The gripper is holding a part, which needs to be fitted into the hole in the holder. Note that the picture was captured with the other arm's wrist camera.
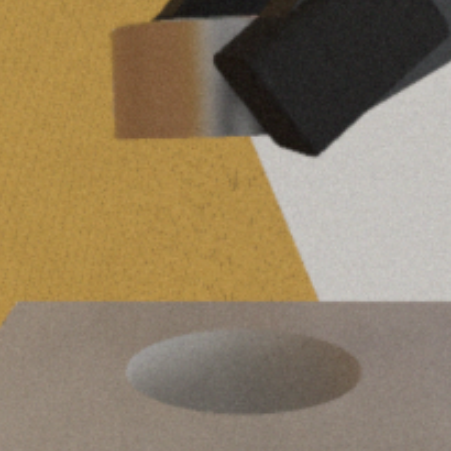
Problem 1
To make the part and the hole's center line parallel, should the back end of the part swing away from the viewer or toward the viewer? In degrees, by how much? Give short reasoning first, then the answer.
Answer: If it were straight, the part would be seen about 82° from end-on
It's seen about 89° from end-on
Its back end leans 89 - 82 = 7° away from the viewer, so its leading end points toward the viewer
Final answer: toward, 7°
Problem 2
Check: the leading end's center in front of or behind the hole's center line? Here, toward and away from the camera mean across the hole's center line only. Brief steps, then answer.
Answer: Leading end at (229, 135), hole at (243, 367)
Gap along the axis ≈ 25.7 mm
Pushed straight in, it lands at (229, 346)
Its miss has a component of 20.5 px away from the viewer
Scale that way ≈ 2.98 px/mm
Offset = 20.5 / 2.98 = 6.9 mm
Final answer: behind
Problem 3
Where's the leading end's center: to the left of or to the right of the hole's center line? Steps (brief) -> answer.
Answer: Leading end at (229, 135), hole at (243, 367)
Gap along the axis ≈ 25.7 mm
Pushed straight in, it lands at (229, 346)
Its miss has a component of 13.9 px to the left
Scale that way ≈ 8.53 px/mm
Offset = 13.9 / 8.53 = 1.6 mm
Final answer: left
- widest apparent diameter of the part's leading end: 229 px
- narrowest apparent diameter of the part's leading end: 4 px
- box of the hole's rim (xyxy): [126, 329, 361, 414]
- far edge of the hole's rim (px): (243, 329)
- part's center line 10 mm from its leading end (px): (226, 47)
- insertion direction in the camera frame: [0.00, 0.98, 0.22]
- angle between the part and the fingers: 51°
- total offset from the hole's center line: 7.1 mm
